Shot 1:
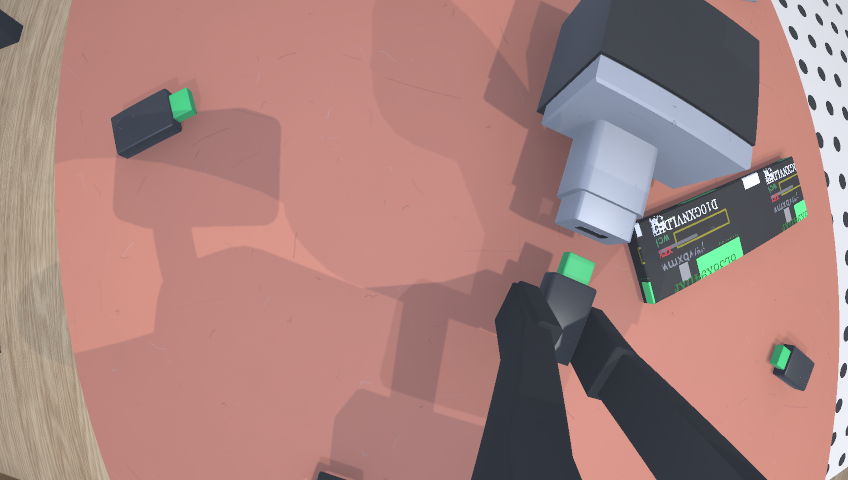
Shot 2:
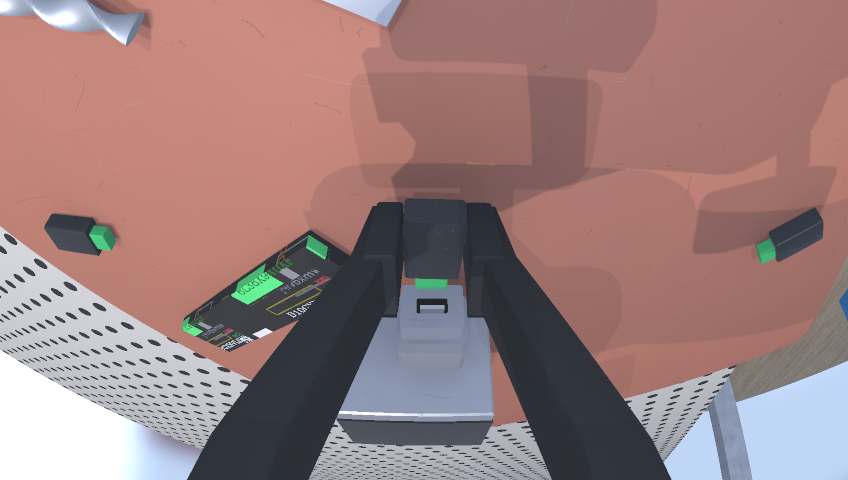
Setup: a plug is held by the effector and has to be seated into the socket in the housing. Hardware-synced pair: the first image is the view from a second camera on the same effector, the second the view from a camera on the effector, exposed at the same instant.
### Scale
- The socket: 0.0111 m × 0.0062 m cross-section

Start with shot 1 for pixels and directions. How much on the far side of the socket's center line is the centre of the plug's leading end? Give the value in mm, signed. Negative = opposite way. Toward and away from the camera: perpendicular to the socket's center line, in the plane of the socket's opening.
+4.1
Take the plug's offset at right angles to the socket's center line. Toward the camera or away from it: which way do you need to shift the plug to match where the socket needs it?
Toward
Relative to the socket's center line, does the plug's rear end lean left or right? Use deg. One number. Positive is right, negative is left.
-2
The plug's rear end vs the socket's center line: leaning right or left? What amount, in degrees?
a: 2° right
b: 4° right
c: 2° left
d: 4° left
c
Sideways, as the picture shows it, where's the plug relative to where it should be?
Too far left
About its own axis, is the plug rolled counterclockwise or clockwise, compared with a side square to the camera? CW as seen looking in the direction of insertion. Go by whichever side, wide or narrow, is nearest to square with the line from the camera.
Clockwise
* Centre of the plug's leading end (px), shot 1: [579, 257]
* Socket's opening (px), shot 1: [591, 232]
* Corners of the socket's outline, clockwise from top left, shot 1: [574, 227], [582, 225], [609, 237], [600, 238]
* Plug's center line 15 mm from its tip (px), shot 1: [564, 298]
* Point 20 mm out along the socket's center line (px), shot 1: [574, 289]
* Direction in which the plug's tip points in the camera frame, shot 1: [0.37, -0.92, 0.08]
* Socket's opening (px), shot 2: [432, 305]
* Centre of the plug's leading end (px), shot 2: [431, 282]
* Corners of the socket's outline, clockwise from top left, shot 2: [416, 298], [447, 298], [447, 313], [416, 313]
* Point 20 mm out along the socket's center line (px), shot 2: [432, 274]
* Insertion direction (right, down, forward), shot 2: [0.01, 0.63, 0.78]
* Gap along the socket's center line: 8.6 mm
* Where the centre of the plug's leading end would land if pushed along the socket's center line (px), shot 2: [431, 295]
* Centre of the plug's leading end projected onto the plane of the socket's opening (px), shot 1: [586, 233]
